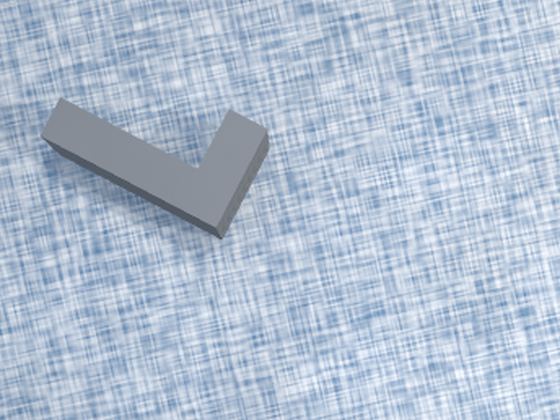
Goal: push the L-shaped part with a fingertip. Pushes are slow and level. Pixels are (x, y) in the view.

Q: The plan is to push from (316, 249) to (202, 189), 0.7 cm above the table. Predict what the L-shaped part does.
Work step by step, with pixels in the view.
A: In the view, it goes mostly left.
The center of mass is at (167, 168).
The push's line passes through the center of mass.
Pushing left, through the center of mass, slides it with almost no turn.
Answer: It slides along with almost no turn.
